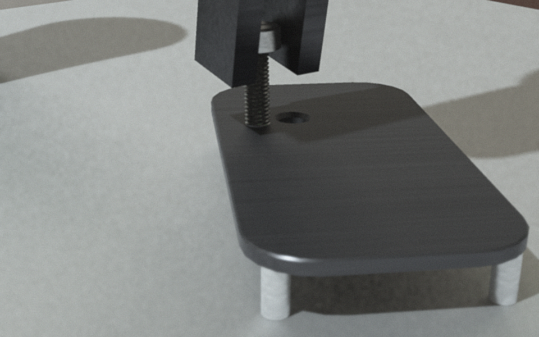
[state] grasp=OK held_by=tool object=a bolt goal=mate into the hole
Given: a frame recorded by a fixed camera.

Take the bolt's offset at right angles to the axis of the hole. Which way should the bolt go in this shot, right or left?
It should go right.

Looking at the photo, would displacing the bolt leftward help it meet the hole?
No

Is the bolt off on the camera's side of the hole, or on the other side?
the camera's side
